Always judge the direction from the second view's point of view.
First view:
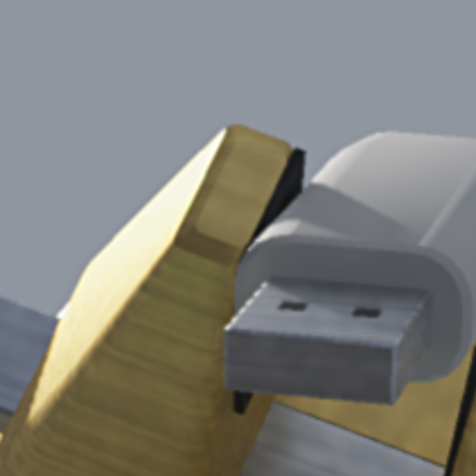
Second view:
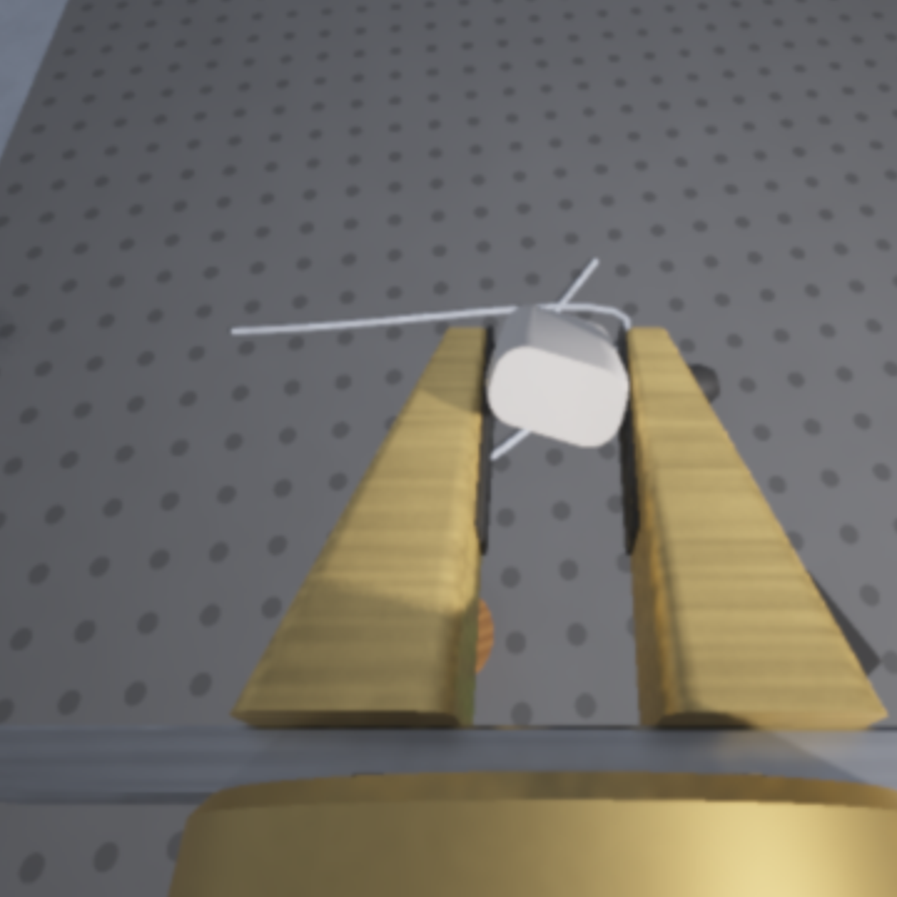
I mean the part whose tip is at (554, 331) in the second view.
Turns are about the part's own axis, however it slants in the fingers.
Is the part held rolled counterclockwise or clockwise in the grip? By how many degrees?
Clockwise, 17°
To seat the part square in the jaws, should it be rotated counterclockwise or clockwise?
Counterclockwise
